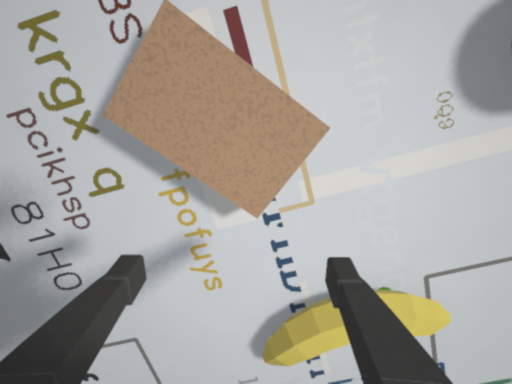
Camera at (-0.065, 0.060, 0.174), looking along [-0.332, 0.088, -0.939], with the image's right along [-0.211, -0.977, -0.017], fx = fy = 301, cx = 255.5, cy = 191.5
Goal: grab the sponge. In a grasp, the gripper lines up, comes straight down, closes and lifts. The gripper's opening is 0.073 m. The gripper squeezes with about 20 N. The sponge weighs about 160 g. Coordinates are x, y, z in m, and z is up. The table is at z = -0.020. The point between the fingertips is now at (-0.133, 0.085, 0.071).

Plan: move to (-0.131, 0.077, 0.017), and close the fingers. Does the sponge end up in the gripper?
No
